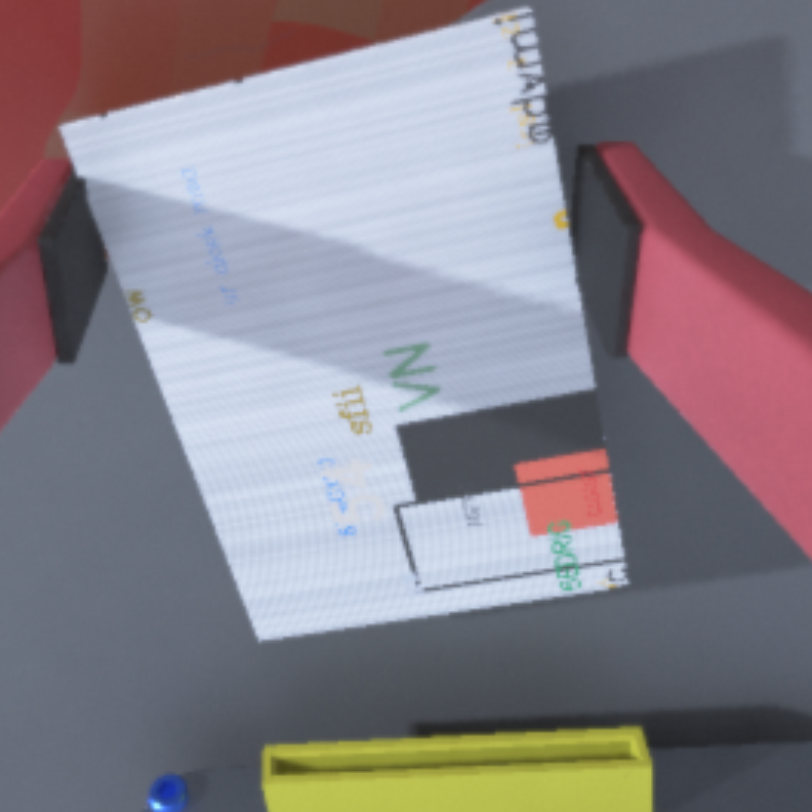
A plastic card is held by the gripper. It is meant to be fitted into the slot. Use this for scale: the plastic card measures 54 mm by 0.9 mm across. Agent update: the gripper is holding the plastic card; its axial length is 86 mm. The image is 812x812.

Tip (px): (437, 612)
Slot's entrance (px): (450, 755)
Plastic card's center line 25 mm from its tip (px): (401, 483)
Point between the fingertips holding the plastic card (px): (331, 209)
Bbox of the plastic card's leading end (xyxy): [268, 583, 618, 640]
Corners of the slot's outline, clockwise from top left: (274, 755), (631, 738), (636, 755), (274, 772)
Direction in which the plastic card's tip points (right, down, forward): [0.28, 0.86, 0.42]
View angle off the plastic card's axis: 42.5°
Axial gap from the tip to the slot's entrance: 31 mm
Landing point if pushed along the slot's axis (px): (452, 752)
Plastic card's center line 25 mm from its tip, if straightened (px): (423, 479)
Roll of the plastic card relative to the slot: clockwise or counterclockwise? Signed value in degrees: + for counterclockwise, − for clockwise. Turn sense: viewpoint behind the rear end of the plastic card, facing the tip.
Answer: -0.2
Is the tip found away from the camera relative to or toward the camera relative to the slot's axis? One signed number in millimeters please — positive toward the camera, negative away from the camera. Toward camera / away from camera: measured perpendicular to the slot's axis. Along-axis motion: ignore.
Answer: -1
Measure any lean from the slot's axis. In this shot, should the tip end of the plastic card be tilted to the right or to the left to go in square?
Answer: It should be tilted to the left.
